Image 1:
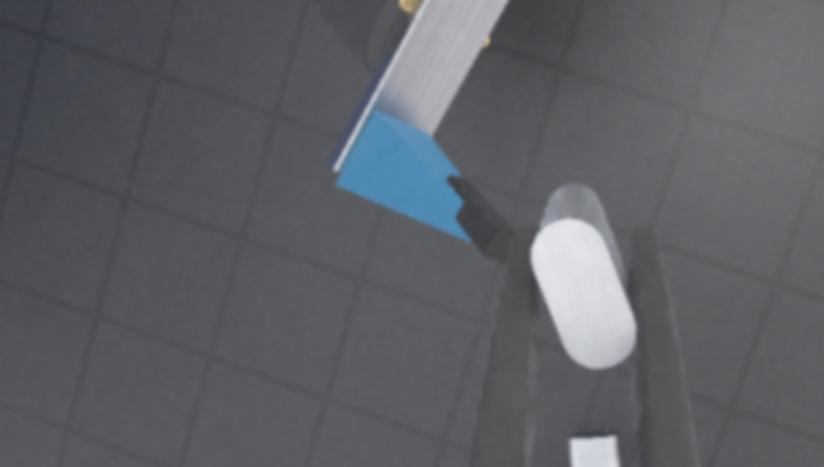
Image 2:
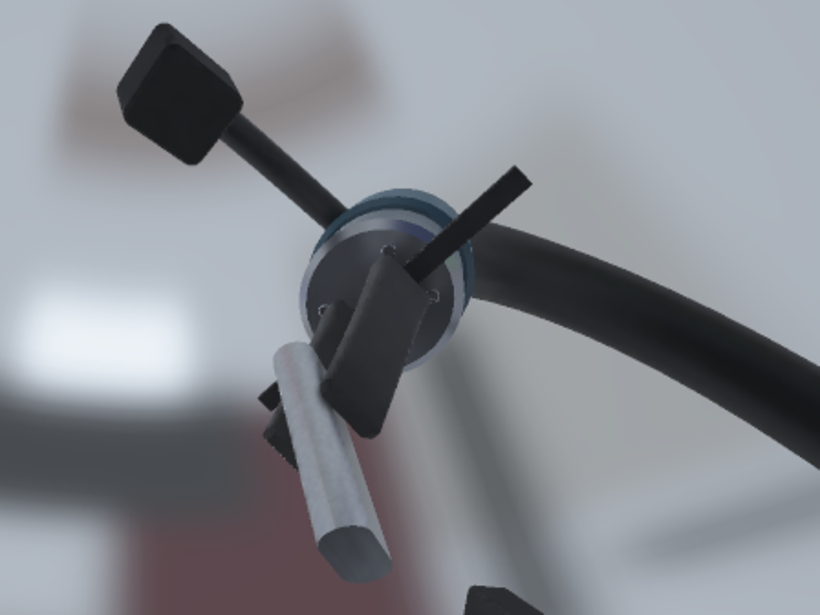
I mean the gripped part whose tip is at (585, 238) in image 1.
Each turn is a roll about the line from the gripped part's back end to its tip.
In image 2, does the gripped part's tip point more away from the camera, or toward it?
Toward

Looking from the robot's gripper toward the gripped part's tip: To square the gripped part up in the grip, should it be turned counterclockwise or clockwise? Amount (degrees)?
Clockwise, 21 deg

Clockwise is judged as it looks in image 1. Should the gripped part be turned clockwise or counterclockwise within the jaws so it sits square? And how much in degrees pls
Clockwise, 21 deg

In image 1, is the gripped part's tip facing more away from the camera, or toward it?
Away

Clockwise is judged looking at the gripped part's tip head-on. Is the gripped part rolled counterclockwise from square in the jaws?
No
